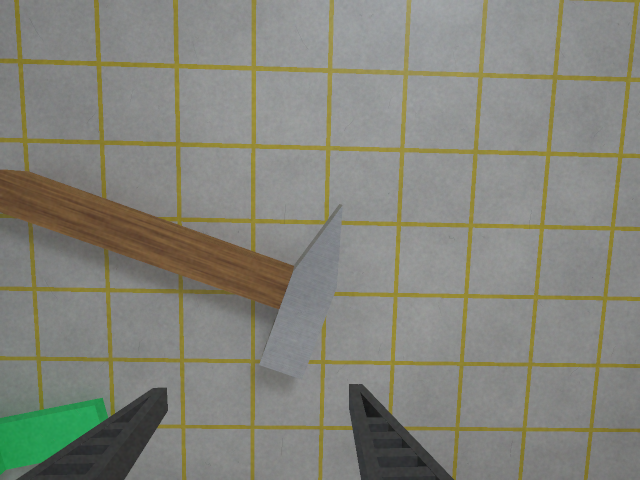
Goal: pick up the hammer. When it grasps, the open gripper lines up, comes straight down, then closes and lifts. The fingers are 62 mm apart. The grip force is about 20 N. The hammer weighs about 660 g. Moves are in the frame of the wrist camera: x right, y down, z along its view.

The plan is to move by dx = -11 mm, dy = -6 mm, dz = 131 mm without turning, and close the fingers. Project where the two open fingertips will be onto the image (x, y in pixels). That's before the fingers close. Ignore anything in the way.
(226, 311) and (319, 310)

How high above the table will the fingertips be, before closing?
13 mm

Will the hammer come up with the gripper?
No
